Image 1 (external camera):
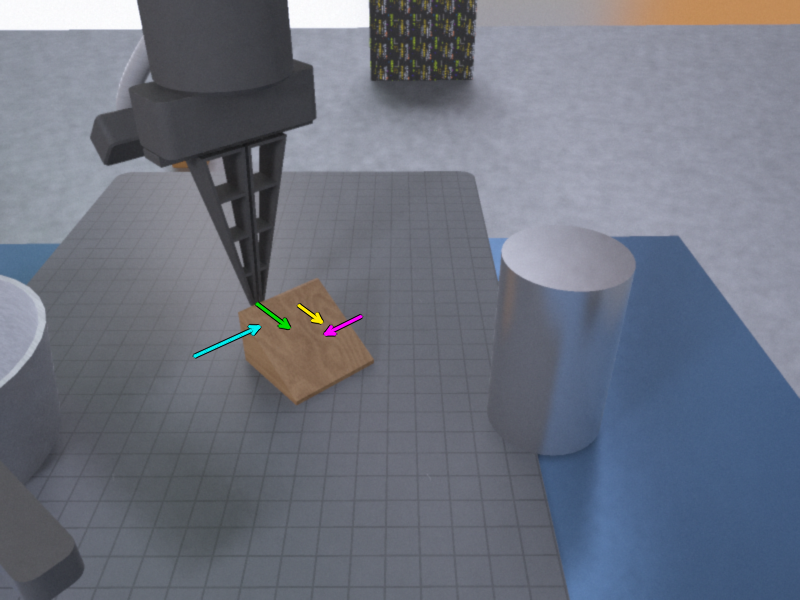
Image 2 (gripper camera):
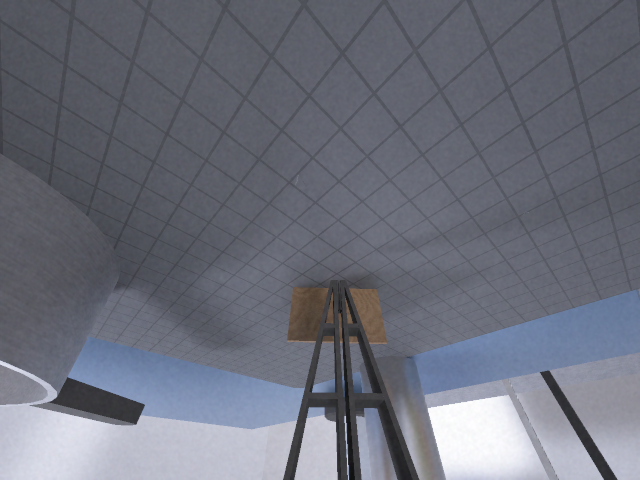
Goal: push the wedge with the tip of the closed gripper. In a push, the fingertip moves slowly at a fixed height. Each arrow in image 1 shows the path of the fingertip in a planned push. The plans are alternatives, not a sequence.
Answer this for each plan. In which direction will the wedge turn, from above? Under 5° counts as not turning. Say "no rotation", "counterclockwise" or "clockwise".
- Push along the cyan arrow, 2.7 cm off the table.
clockwise
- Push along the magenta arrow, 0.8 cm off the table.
no rotation
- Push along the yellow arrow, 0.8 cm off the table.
clockwise
